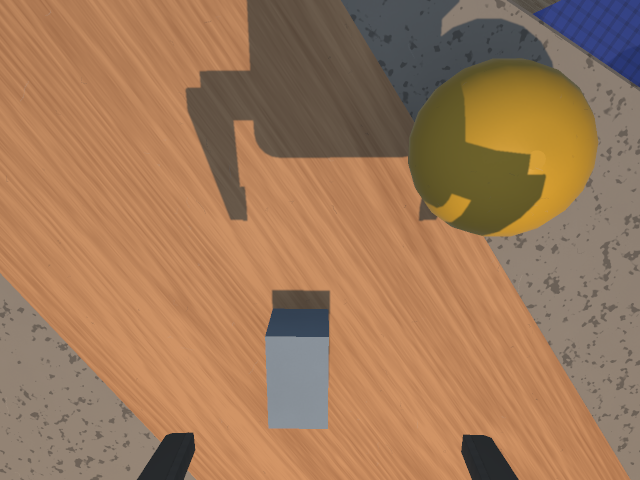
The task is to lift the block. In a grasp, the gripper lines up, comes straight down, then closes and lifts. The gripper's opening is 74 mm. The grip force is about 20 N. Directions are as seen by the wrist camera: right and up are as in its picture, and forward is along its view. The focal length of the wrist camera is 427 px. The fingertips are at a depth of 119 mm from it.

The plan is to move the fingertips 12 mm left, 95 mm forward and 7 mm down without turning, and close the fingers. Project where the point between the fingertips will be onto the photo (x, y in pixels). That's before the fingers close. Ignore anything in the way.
(299, 365)

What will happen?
It's held firmly, and lifts cleanly.

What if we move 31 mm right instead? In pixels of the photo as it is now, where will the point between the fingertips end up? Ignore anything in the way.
(437, 441)

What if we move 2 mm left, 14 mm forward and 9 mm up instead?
(320, 390)
